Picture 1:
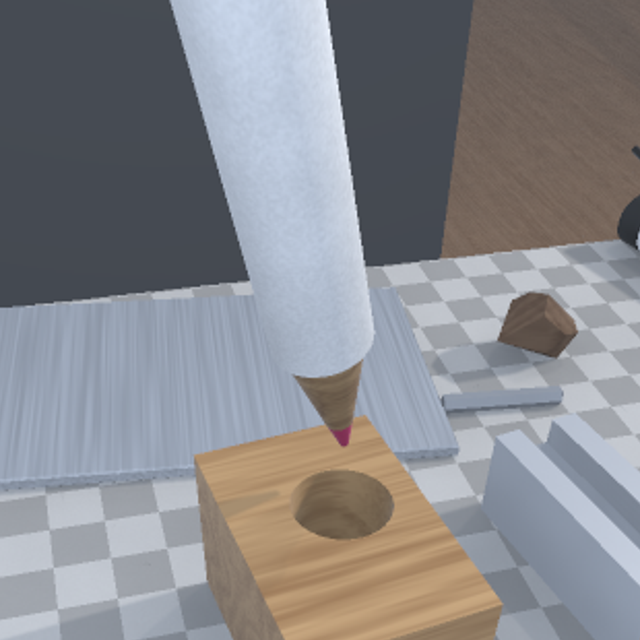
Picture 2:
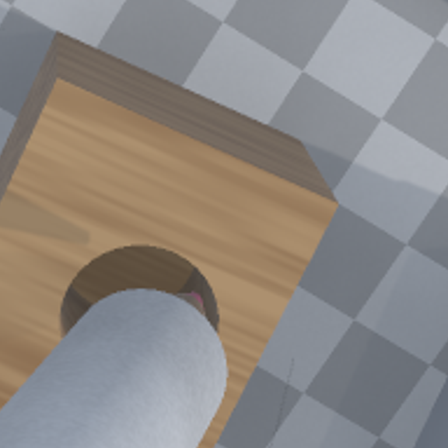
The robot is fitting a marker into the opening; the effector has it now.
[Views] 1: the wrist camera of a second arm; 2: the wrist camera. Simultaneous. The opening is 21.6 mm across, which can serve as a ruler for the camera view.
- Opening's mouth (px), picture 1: (341, 503)
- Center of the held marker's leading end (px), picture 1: (344, 443)
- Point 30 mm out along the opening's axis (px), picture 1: (348, 379)
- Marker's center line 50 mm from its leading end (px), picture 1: (299, 235)
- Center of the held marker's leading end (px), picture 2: (193, 299)
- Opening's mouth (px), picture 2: (139, 322)
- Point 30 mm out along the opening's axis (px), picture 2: (150, 398)
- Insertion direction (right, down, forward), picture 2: [0.04, -0.27, 0.96]
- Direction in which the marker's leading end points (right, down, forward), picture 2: [0.31, -0.26, 0.92]
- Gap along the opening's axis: 8.6 mm
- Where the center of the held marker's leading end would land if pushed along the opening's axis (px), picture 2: (189, 280)
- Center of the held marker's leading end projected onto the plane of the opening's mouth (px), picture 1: (342, 475)

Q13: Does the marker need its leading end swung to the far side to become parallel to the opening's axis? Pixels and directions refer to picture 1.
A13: No

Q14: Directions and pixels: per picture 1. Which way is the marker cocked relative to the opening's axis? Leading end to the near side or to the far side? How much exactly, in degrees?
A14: Far side, 11.6 deg

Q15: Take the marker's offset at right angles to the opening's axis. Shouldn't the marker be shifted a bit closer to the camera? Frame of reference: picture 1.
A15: Yes

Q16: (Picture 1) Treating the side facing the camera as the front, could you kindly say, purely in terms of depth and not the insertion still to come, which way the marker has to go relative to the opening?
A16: Toward the front

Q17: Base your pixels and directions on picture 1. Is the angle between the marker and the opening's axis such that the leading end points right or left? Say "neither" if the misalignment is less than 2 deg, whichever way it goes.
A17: Right

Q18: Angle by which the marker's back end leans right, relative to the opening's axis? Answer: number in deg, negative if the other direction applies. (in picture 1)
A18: -10.1

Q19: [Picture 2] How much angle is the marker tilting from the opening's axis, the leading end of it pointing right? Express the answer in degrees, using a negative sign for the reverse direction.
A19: 14.9

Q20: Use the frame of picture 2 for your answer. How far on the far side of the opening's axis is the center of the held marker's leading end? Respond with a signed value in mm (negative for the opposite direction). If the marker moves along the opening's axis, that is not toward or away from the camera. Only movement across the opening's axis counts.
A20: -4.4

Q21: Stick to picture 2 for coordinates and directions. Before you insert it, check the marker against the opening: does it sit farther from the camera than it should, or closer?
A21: Closer
